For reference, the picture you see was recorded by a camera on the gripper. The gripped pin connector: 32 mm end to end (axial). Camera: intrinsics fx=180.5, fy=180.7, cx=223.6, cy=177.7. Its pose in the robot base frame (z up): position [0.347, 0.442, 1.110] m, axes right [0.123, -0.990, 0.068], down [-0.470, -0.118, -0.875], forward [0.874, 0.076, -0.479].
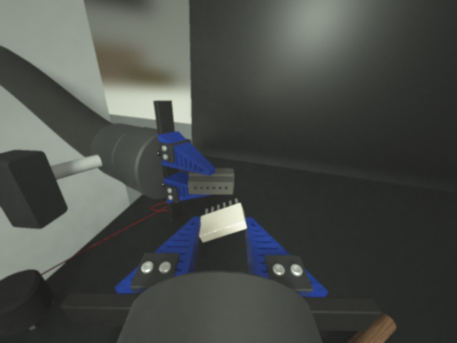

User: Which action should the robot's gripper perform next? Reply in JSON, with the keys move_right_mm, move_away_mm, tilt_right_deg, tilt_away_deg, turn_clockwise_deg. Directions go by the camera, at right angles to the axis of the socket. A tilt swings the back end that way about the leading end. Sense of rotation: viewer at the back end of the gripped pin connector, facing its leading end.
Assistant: {"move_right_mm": -9.4, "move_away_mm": -10.0, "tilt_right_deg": -2, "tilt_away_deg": 0, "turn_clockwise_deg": 22}
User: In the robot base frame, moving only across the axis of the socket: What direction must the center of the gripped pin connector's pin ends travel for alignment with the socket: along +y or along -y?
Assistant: +y
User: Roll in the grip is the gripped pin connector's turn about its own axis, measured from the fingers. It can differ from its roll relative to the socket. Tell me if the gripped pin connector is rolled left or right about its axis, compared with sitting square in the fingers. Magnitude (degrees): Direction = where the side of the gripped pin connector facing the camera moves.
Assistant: 22° left
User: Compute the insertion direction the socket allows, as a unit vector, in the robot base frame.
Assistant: [0.99, 0.14, -0.06]
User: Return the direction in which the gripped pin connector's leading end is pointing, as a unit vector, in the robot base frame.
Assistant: [0.98, 0.17, -0.05]
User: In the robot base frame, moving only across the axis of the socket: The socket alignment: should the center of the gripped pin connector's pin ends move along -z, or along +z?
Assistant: +z
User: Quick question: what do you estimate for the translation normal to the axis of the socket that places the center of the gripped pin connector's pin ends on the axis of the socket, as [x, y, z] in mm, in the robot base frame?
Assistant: [-0.7, 9.4, 9.9]
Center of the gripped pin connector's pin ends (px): (221,204)
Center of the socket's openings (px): (210,188)
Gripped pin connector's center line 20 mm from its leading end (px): (222,220)
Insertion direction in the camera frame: [-0.02, -0.43, 0.90]
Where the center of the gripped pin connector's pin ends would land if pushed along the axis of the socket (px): (221,199)
